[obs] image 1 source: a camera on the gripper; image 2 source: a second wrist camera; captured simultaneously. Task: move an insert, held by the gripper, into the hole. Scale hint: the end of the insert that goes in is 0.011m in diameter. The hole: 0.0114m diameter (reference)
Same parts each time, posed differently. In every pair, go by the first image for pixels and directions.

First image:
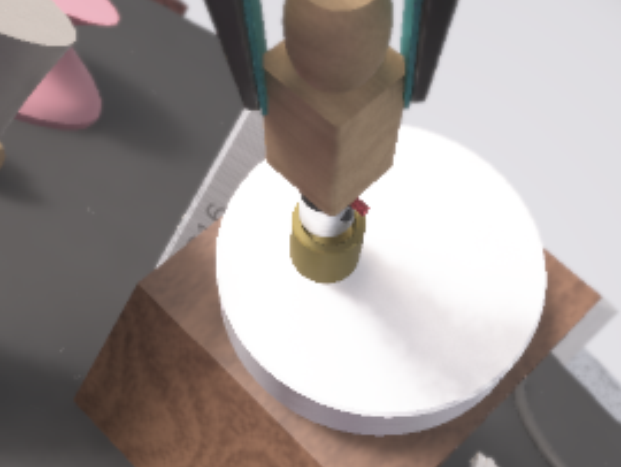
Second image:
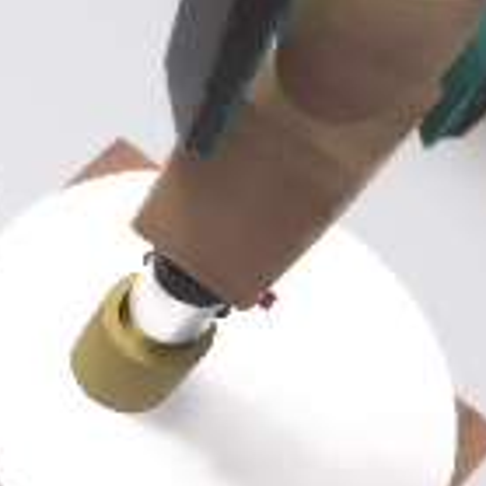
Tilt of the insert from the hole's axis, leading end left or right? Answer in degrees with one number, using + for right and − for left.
2.5
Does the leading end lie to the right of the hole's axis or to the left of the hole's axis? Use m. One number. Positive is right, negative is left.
-0.0007
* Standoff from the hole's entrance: 0.0037 m

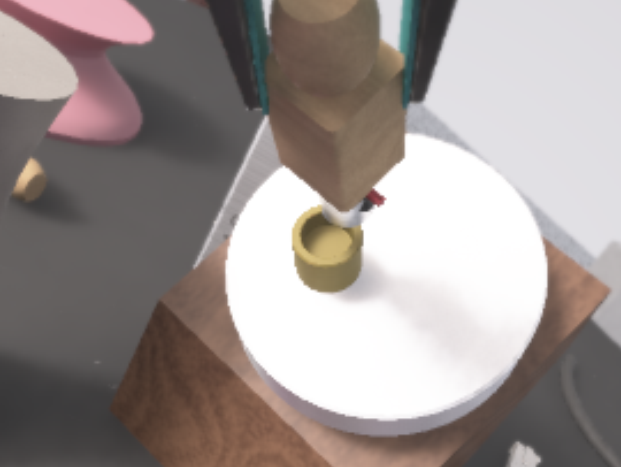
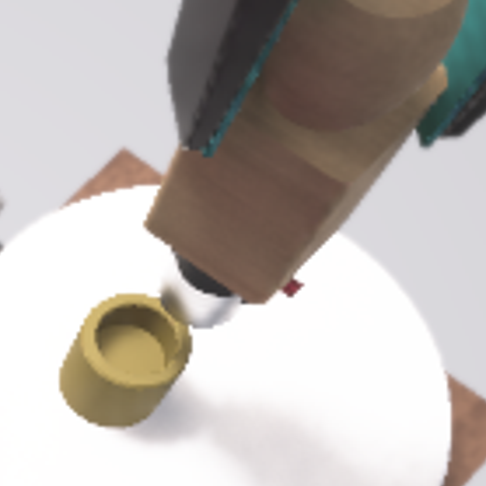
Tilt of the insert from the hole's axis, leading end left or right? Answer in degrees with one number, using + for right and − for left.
4.2
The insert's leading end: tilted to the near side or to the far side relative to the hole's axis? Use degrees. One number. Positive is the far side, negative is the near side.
2.6
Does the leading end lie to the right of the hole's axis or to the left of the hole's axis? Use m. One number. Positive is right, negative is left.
0.0046
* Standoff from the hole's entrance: 0.0110 m

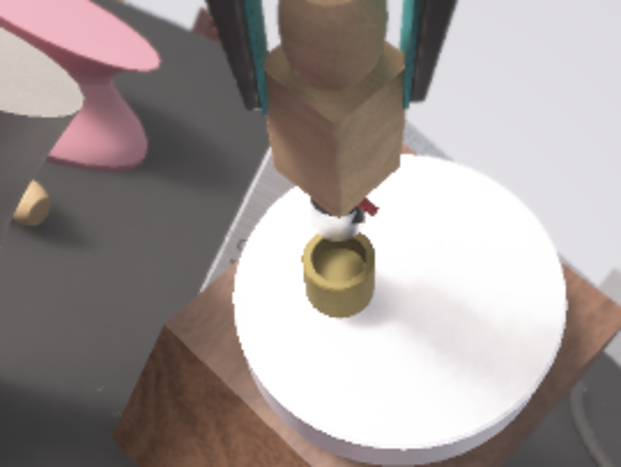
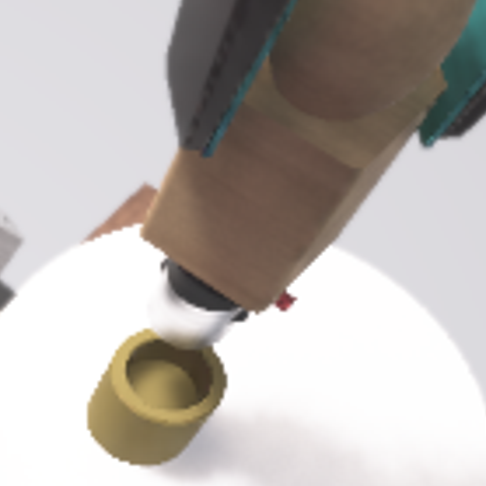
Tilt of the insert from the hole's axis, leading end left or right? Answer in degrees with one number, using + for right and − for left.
0.1
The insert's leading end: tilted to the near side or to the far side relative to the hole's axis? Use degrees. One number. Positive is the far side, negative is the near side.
-1.0
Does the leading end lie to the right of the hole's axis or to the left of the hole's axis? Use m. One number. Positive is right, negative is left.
0.0001
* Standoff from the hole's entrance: 0.0083 m

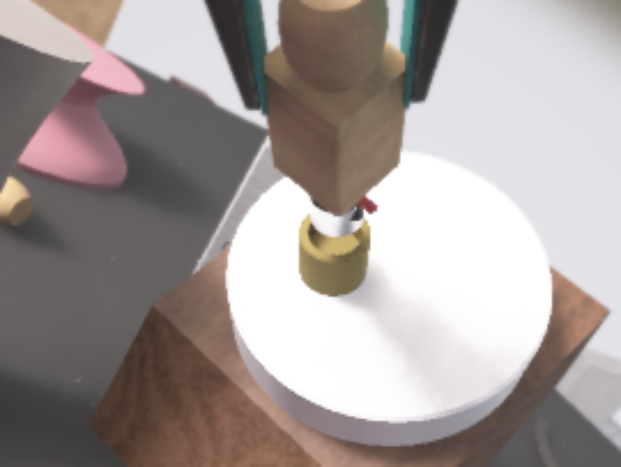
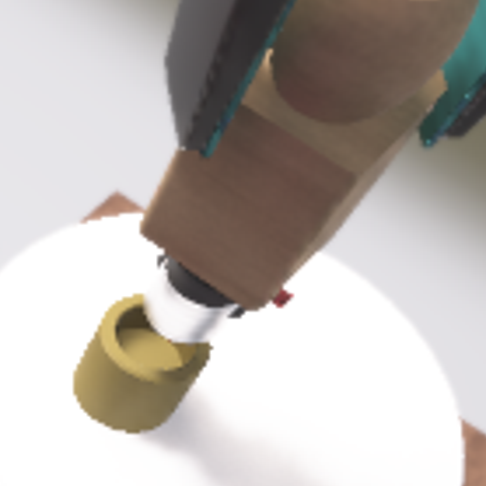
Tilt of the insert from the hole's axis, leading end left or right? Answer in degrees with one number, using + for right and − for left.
3.4
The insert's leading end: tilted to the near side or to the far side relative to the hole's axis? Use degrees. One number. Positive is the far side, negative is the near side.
6.2
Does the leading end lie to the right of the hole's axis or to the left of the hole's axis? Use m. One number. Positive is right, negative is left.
0.0002
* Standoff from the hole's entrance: 0.0084 m

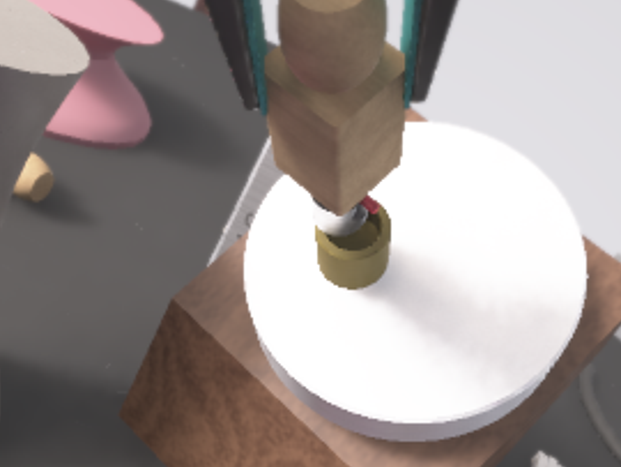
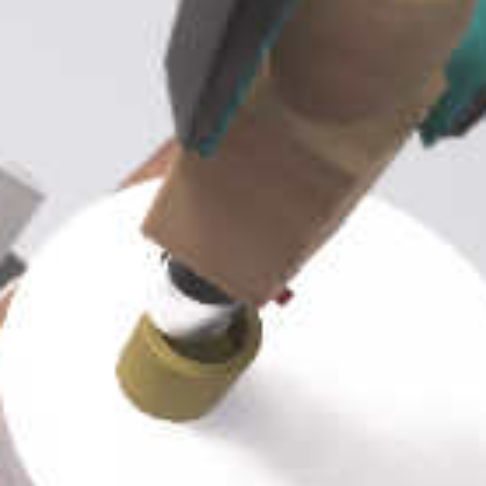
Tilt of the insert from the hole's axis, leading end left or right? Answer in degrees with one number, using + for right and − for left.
0.4
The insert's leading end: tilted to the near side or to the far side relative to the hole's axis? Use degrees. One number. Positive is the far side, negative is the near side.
0.3
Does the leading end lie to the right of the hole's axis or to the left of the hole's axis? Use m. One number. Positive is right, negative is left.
-0.0026
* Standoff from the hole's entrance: 0.0022 m

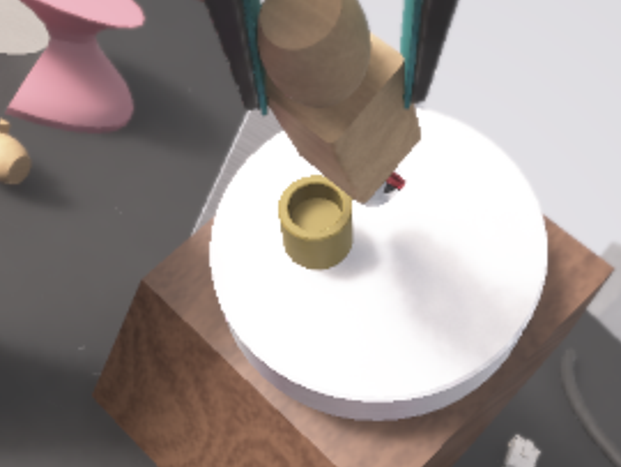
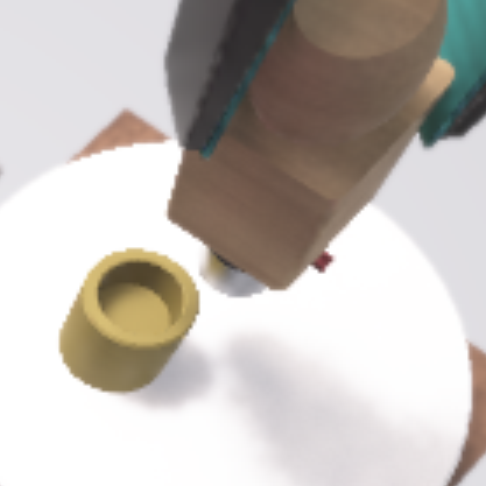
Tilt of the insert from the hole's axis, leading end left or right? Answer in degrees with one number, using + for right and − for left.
12.8
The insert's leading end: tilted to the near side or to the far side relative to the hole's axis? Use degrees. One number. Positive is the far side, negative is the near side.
10.6
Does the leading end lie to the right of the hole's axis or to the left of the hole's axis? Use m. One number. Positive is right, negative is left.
0.0122
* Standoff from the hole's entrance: 0.0033 m
